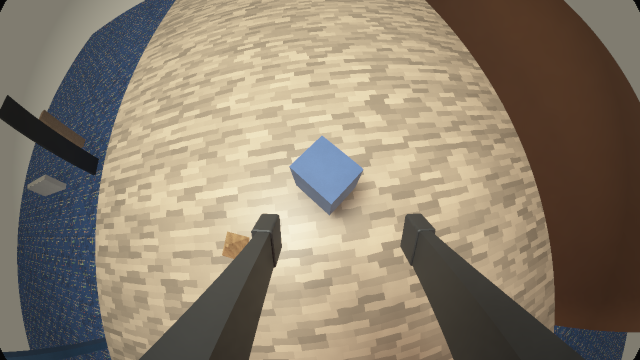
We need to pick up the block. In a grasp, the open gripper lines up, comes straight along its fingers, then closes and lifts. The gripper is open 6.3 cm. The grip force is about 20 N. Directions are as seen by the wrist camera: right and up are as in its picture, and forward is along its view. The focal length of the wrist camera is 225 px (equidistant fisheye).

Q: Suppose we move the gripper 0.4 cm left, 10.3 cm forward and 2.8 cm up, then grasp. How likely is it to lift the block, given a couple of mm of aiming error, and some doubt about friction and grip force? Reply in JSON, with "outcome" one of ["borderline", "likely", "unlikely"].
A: {"outcome": "unlikely"}

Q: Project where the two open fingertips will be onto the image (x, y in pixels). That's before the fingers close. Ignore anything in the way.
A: (295, 177) and (361, 178)

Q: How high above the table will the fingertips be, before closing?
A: 5.1 cm

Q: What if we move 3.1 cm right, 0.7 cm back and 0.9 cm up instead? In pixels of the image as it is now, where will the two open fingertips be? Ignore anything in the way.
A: (342, 216) and (458, 212)

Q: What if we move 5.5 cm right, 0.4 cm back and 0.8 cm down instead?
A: (389, 247) and (484, 238)

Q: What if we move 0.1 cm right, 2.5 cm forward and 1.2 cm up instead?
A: (288, 202) and (390, 203)

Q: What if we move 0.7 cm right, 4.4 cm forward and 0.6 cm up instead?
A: (301, 208) and (390, 208)
